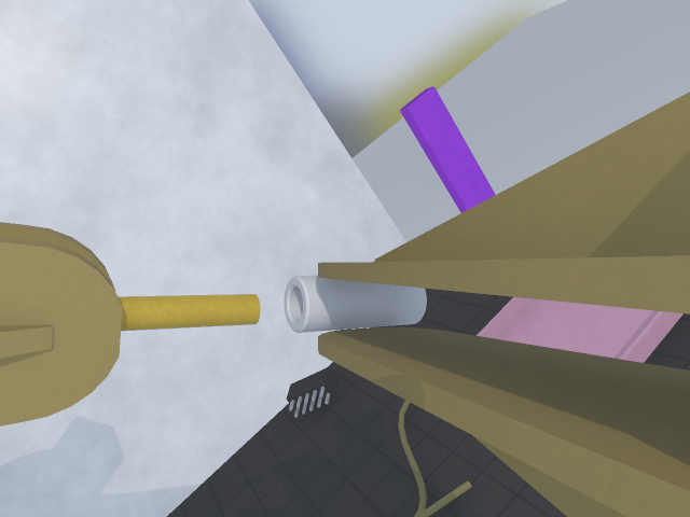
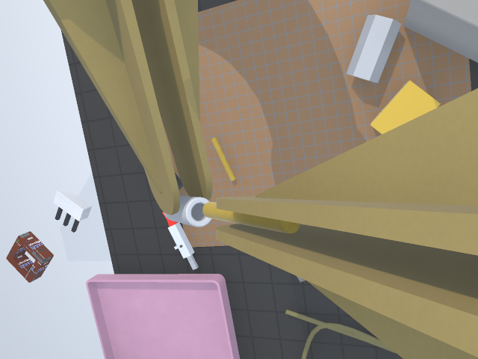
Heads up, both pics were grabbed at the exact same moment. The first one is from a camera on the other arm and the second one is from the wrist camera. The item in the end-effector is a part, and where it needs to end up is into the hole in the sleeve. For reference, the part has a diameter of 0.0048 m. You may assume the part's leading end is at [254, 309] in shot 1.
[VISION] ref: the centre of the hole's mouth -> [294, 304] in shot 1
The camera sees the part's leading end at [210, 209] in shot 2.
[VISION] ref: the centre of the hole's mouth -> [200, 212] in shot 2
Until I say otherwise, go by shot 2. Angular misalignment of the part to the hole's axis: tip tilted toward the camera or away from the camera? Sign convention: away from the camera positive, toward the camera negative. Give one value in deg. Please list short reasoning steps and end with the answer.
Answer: Tip at [210, 209]
30 mm back along its center line: [262, 217]
If it were straight, that would be at [263, 217]
The difference has a component of 1.3 px toward the camera
At about 3.73 px/mm, that's 1.3 / 3.73 = 0.3 mm
Its back end leans asin(0.3 / 30) = 1° that way, so its tip points away from the camera
=> 1
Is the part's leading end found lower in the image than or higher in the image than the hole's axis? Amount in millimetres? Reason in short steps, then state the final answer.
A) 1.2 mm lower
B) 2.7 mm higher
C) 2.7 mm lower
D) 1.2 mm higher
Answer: Tip at [210, 209], hole at [200, 212]
Gap along the axis ≈ 7.4 mm
Pushed straight in, it lands at [200, 208]
Its miss has a component of 3.7 px up in the image
Scale that way ≈ 3.2 px/mm
Offset = 3.7 / 3.2 = 1.2 mm
=> D
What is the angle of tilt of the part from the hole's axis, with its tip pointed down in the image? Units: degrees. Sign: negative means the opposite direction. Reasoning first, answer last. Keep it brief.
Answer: Tip at [210, 209]
30 mm back along its center line: [262, 217]
If it were straight, that would be at [263, 217]
The difference has a component of 0.8 px down in the image
At about 4.41 px/mm, that's 0.8 / 4.41 = 0.2 mm
Its back end leans asin(0.2 / 30) = 0° that way
=> 0
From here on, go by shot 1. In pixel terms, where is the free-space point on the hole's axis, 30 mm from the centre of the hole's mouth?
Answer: [96, 313]
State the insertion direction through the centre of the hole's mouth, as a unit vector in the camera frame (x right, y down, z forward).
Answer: [0.86, 0.00, 0.51]
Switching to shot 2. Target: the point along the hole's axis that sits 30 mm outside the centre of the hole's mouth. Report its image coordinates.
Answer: [247, 219]
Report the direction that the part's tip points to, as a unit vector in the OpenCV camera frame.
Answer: [-0.46, 0.01, 0.89]
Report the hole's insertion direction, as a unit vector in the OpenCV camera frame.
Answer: [-0.47, 0.01, 0.88]
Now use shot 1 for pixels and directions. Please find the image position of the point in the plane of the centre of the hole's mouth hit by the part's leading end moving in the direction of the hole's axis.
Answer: [297, 307]
